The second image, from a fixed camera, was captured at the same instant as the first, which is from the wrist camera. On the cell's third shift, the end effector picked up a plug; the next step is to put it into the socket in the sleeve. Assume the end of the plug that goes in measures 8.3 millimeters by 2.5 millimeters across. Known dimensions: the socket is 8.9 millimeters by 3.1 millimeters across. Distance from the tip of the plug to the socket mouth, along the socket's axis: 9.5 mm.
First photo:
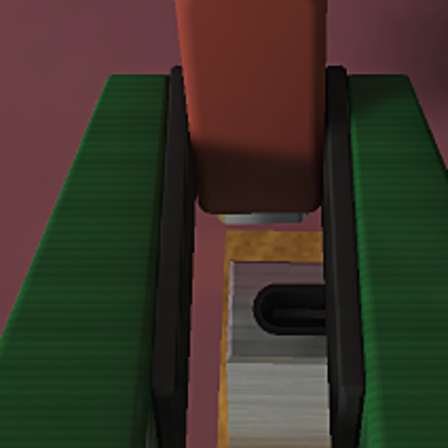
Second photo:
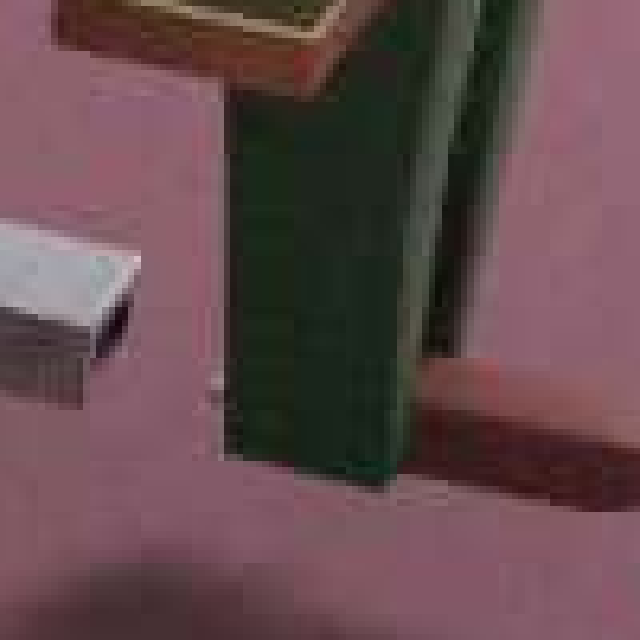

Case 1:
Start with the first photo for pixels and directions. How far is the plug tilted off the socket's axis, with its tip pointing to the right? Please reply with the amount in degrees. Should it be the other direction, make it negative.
1

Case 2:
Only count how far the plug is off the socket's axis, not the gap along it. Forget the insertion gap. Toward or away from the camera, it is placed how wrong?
Too far away from the camera

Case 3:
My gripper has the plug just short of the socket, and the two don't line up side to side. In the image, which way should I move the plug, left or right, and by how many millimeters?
Right, 5 mm

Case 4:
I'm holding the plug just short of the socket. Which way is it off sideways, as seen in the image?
Left.

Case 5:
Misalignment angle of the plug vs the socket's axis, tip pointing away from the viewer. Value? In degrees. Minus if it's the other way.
2

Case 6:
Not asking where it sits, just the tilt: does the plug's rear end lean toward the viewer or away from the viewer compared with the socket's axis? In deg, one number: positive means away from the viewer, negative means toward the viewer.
-2
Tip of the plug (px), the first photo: x=262, y=211
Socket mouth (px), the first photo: x=310, y=309
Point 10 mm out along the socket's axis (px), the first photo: x=313, y=255
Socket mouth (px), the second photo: x=112, y=332
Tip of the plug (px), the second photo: x=220, y=372
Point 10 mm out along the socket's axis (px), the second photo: x=215, y=358
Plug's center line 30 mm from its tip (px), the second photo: x=541, y=438
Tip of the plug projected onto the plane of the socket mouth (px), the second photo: x=123, y=348
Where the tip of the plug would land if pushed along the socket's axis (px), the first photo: x=261, y=263
